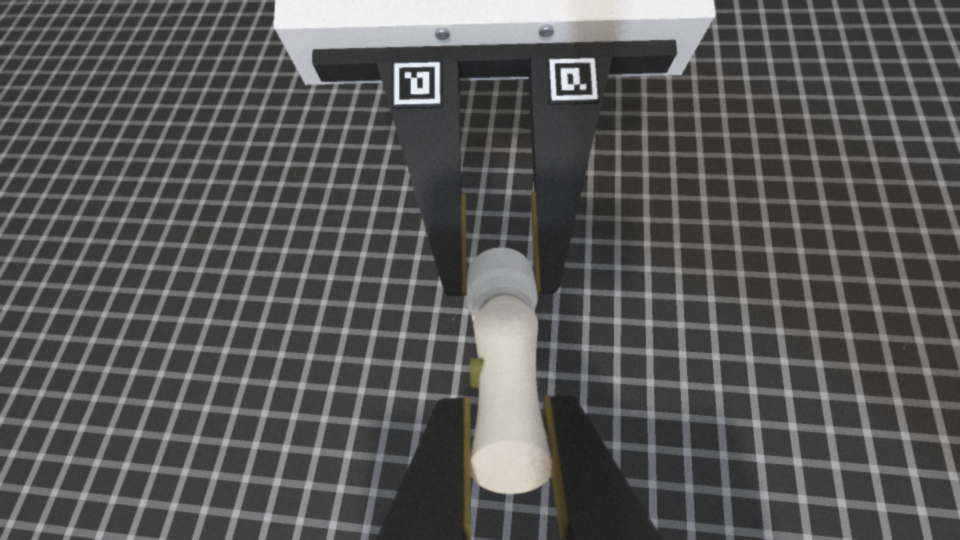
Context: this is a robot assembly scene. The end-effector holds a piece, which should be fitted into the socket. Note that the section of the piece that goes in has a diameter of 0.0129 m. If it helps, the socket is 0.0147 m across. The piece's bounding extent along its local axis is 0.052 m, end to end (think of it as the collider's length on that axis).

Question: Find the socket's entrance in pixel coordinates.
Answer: (503, 314)

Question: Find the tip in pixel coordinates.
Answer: (505, 312)

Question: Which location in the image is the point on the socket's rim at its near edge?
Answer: (501, 292)

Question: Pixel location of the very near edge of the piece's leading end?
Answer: (503, 295)

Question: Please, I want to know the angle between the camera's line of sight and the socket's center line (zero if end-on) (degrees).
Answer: 32.8°

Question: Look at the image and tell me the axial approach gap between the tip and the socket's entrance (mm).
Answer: 6 mm

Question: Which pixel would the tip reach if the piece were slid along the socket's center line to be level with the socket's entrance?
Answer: (504, 301)

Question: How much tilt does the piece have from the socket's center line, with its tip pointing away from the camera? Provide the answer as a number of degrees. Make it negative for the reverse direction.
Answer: -6.2

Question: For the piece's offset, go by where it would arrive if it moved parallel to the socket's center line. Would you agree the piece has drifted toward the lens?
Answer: Yes

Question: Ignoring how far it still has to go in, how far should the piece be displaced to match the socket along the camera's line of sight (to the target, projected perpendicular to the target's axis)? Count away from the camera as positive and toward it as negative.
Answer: +4 mm
